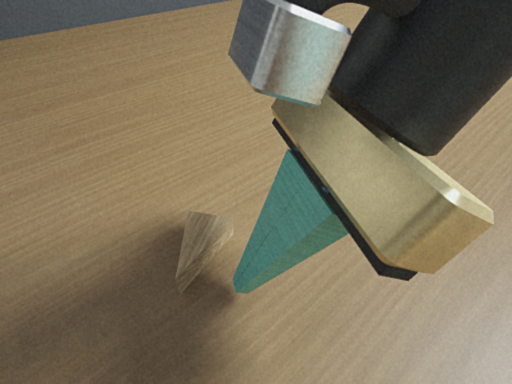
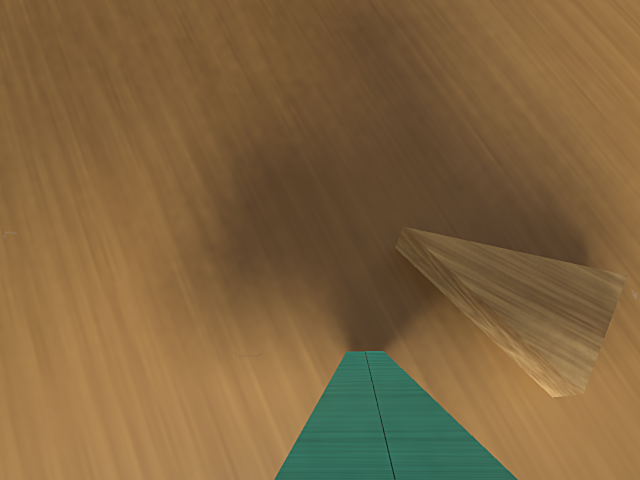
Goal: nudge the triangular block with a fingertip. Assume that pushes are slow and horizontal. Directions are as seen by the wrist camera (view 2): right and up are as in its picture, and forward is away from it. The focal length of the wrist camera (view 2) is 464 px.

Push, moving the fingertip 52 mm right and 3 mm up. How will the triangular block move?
It slides, and turns counterclockwise by about 25° (seen from above).

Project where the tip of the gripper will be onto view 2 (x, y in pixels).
(557, 353)

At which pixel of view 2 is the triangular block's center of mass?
(522, 302)

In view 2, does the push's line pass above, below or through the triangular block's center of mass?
Below it

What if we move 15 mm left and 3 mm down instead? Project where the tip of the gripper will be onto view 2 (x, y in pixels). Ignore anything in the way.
(309, 375)
